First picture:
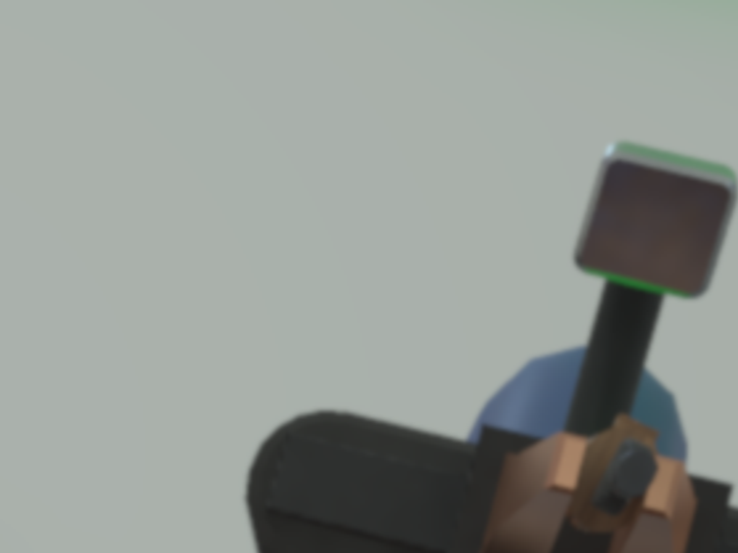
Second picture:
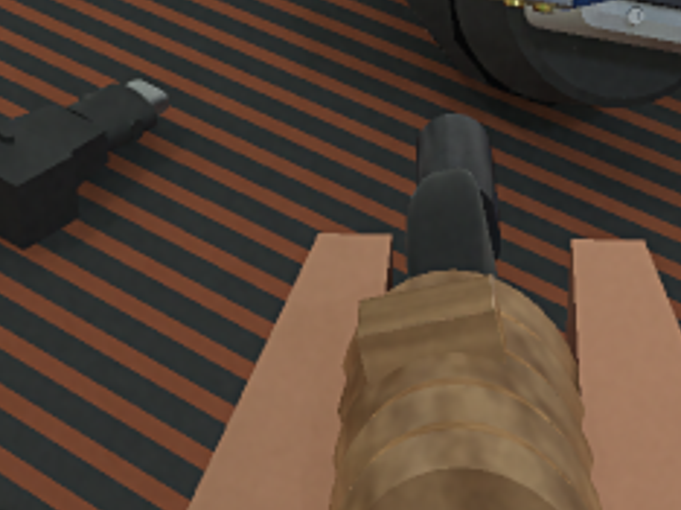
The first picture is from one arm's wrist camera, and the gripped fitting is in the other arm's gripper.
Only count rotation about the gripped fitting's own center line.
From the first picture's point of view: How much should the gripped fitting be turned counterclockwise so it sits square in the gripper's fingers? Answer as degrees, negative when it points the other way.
12

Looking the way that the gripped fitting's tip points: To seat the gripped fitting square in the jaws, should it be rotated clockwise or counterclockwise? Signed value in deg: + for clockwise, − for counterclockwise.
12

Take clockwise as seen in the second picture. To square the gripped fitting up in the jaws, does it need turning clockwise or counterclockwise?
Clockwise
